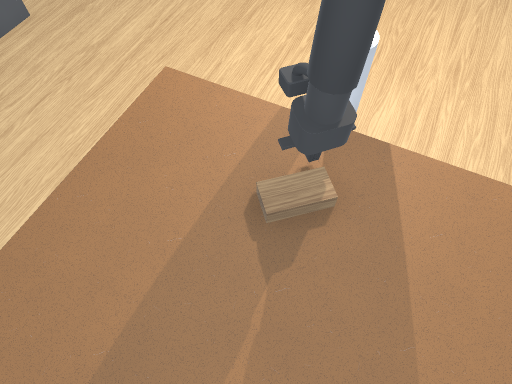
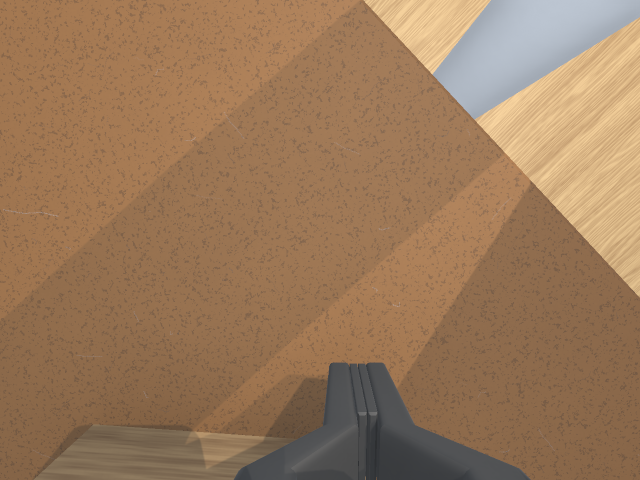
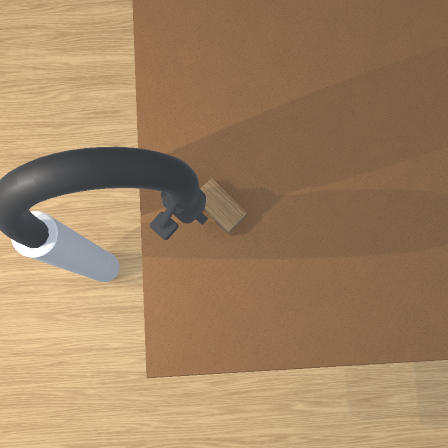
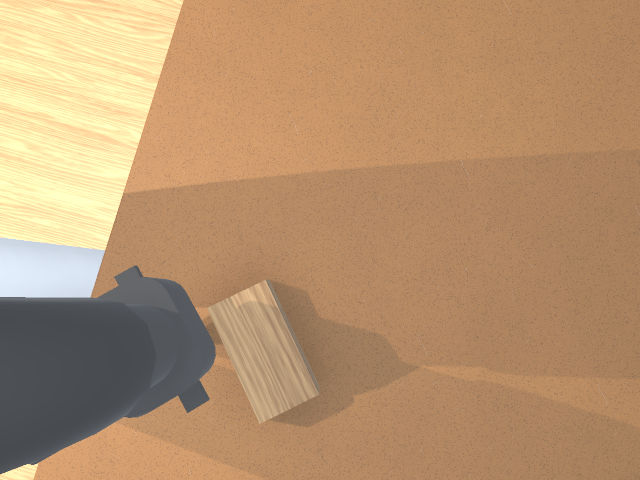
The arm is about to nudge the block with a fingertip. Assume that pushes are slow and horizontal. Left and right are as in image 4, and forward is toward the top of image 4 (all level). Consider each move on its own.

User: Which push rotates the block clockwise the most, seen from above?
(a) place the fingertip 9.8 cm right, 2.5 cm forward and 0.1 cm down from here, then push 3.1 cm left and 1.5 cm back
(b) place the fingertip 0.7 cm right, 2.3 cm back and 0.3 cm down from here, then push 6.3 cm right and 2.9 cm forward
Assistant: (b)

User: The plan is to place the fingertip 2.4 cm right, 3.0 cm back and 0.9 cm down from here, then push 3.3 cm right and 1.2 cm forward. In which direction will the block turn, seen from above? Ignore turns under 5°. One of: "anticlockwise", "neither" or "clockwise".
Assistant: neither

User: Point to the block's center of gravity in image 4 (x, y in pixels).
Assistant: [264, 348]
